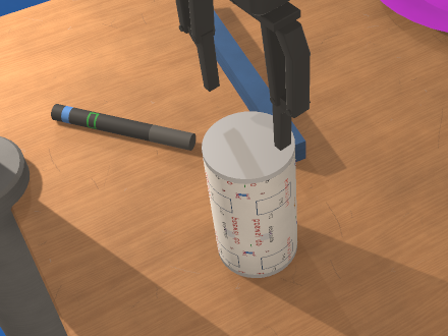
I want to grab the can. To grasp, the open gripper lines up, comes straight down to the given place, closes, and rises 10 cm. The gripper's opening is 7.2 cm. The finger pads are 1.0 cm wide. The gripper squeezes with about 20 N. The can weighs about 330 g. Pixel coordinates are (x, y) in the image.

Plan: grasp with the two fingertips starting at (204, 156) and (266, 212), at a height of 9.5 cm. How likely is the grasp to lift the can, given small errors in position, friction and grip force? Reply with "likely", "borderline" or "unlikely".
borderline
